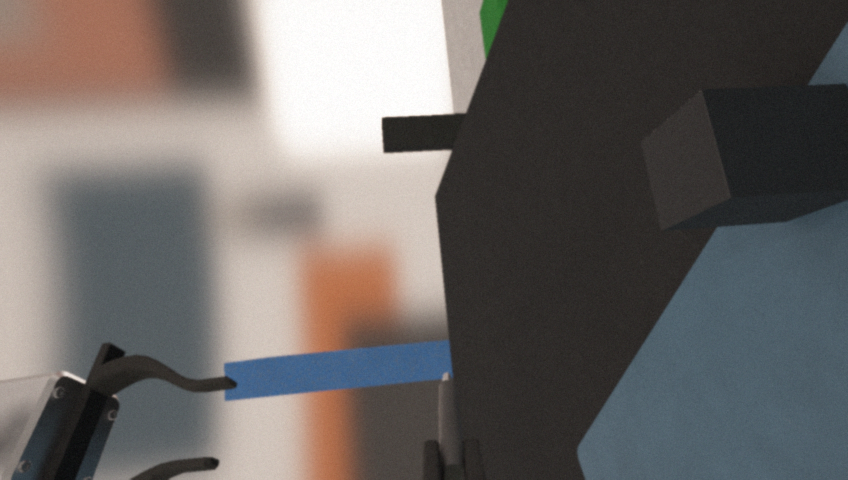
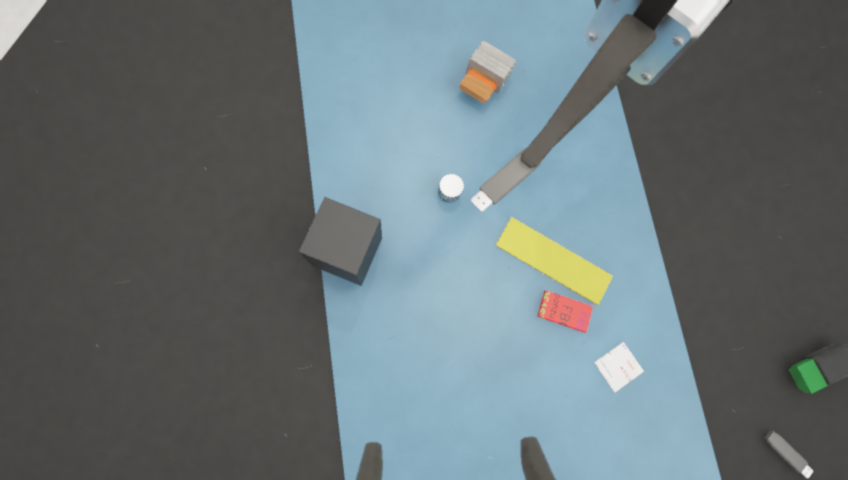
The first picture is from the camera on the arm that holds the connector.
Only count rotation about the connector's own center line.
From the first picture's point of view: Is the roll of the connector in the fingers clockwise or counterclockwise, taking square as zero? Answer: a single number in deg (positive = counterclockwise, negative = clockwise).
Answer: -4
